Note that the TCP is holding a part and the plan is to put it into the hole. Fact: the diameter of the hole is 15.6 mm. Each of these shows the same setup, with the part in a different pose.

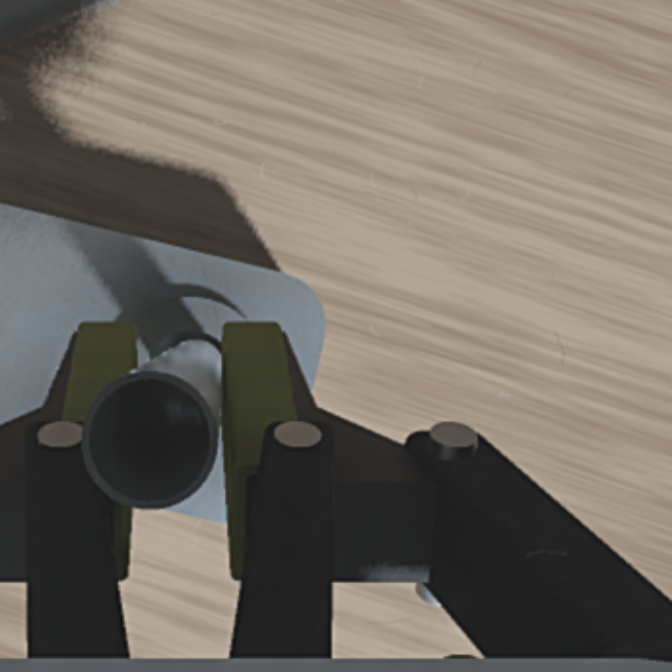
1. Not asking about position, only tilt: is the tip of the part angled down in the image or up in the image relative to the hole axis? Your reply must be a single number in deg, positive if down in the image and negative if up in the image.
1
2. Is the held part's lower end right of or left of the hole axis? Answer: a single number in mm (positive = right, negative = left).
1
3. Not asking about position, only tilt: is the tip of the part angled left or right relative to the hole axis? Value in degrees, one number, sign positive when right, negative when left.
2
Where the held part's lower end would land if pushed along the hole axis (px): (194, 368)
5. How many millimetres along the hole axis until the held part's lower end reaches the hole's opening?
Can't tell exactly from nearly end-on: roughly 0 to 14 mm. A look from the side would settle it.

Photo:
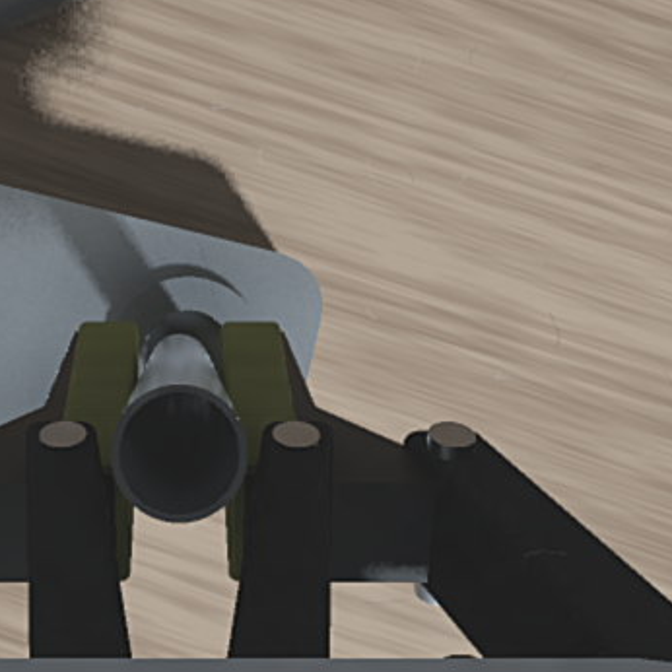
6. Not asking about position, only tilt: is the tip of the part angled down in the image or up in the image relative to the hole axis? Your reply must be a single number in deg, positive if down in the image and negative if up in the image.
0
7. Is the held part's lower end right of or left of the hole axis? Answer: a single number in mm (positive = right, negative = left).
-1
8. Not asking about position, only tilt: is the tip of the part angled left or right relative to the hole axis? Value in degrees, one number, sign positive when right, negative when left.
0
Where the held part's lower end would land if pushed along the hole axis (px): (179, 362)
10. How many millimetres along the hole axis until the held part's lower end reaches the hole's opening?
Can't tell exactly from nearly end-on: roughly 0 to 15 mm. A look from the side would settle it.

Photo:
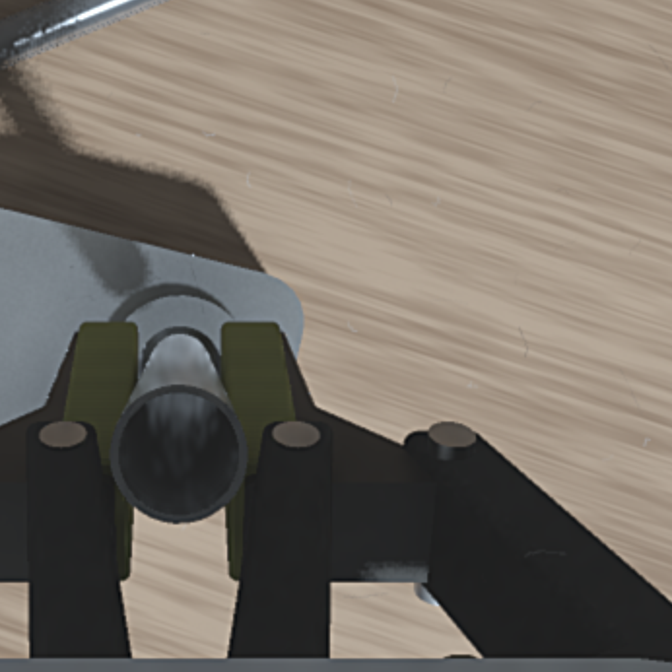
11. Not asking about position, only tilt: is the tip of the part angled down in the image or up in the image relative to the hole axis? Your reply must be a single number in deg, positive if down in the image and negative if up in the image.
0
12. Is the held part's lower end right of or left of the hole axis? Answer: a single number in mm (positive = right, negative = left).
0
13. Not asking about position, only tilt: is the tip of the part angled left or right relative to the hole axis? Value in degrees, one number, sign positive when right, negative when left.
0
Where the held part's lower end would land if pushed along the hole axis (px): (179, 357)
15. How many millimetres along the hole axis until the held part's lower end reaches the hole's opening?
Can't tell exactly from nearly end-on: roughly 11 to 33 mm. A look from the side would settle it.

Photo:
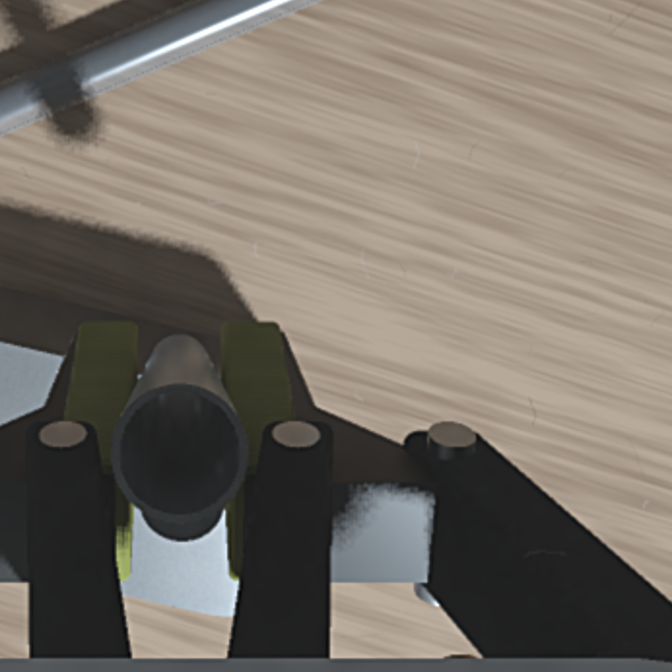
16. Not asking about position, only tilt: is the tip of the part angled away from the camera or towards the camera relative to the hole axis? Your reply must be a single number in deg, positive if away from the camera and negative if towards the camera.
17
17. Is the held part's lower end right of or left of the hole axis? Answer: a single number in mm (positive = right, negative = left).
-1
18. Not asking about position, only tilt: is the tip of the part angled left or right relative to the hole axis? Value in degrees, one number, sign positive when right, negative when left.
0
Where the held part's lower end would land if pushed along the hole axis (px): (180, 339)
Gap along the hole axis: 13 mm

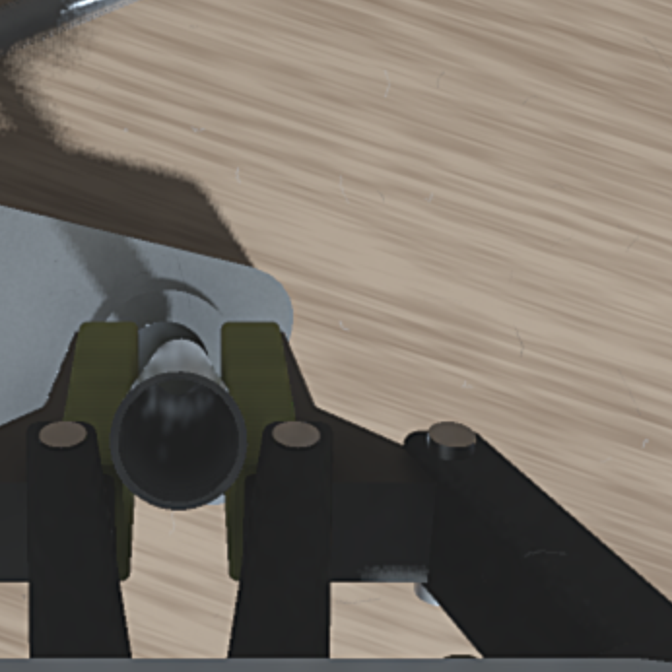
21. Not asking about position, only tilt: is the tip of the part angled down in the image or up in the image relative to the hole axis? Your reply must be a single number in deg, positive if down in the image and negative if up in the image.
0
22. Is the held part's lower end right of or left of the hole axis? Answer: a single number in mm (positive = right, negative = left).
3
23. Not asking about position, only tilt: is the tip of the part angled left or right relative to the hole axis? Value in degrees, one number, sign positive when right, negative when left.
0
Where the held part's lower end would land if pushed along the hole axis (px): (180, 365)
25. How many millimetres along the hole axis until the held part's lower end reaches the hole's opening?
Can't tell exactly from nearly end-on: roughly 6 to 28 mm. A look from the side would settle it.

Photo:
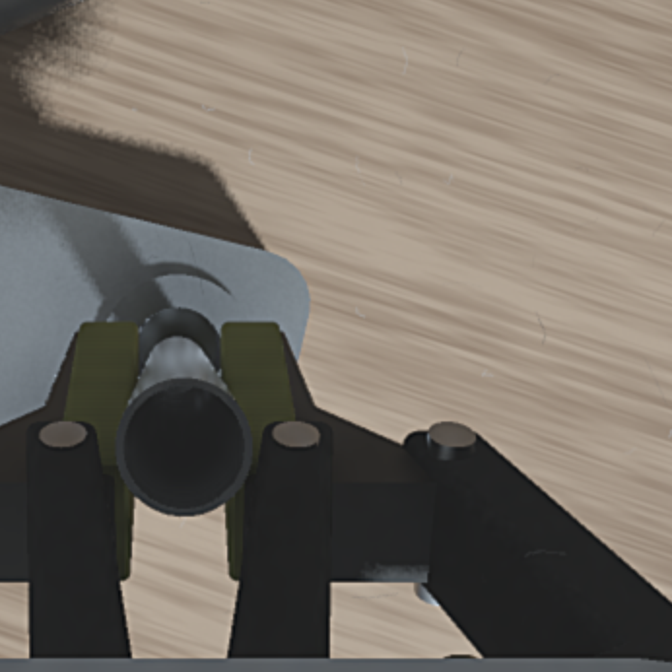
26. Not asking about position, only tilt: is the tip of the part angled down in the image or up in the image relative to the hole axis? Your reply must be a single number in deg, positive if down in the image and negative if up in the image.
0
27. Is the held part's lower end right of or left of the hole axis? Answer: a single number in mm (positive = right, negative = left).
0
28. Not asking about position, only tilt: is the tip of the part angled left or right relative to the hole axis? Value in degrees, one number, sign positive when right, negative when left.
0
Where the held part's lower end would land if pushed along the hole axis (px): (177, 364)
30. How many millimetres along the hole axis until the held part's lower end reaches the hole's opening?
Can't tell exactly from nearly end-on: roughly 0 to 19 mm. A look from the side would settle it.

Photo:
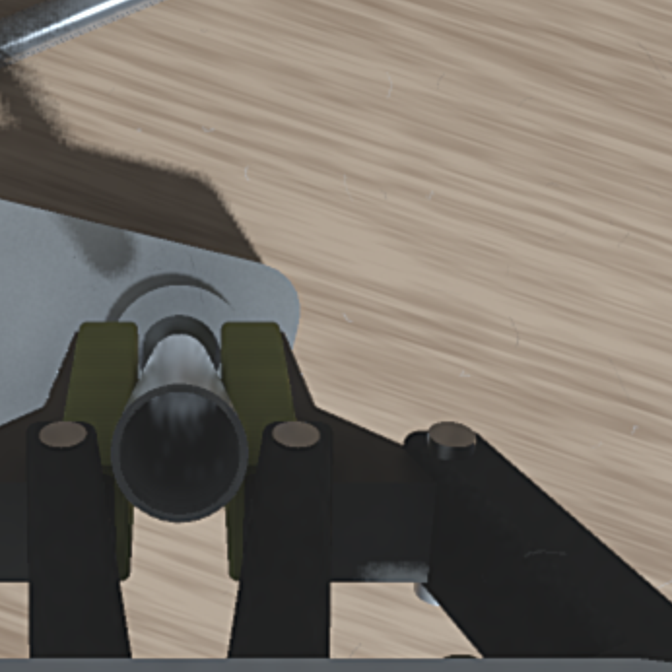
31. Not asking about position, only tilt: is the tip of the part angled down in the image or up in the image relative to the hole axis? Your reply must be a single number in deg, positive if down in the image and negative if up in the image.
0
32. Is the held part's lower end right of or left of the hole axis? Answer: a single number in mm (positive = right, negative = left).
0
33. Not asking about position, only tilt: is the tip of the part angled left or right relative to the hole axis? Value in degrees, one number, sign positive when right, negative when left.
0
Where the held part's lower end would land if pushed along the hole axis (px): (179, 356)
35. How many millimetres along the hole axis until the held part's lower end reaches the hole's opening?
Can't tell exactly from nearly end-on: roughly 17 to 40 mm. A look from the side would settle it.

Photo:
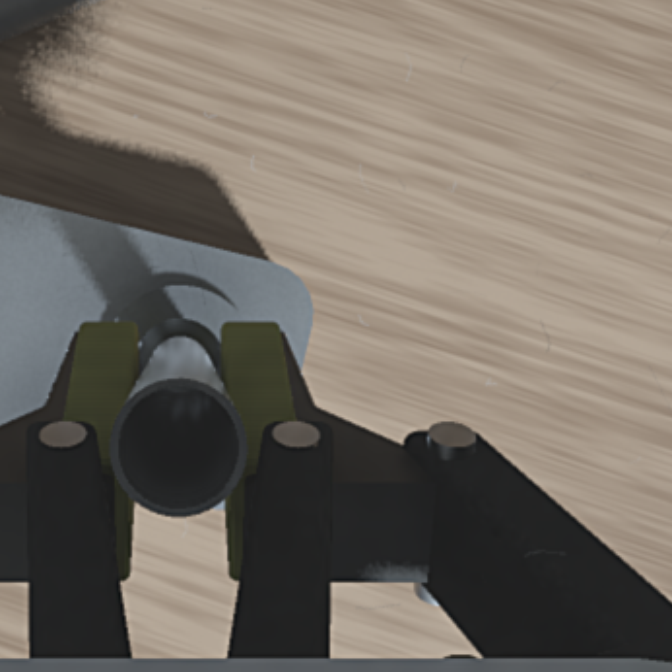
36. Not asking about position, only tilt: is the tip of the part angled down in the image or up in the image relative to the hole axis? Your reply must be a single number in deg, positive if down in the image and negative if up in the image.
0
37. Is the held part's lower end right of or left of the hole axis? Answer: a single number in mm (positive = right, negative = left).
0
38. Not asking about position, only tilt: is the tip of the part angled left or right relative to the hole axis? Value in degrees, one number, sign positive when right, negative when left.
0
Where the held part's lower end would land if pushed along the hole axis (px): (180, 364)
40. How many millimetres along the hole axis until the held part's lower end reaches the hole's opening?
Can't tell exactly from nearly end-on: roughly 0 to 17 mm. A look from the side would settle it.
